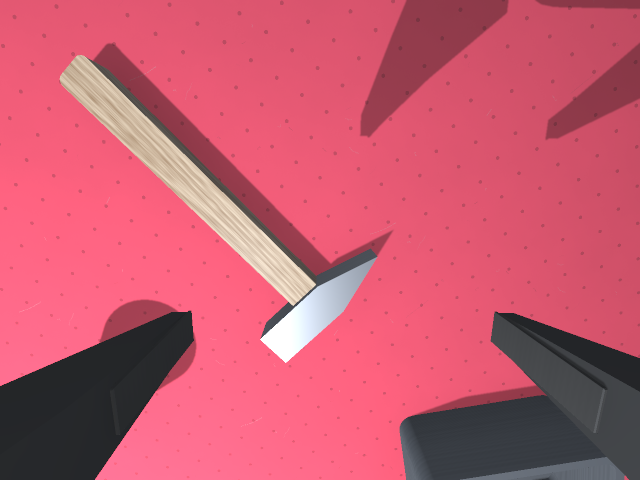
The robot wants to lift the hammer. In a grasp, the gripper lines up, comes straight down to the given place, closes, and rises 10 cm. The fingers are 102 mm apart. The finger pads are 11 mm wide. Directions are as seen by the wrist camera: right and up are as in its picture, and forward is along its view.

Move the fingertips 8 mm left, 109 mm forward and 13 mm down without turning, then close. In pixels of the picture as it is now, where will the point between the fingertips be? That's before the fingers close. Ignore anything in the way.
[320, 298]

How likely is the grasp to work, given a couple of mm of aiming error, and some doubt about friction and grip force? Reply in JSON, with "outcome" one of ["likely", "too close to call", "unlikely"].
{"outcome": "likely"}
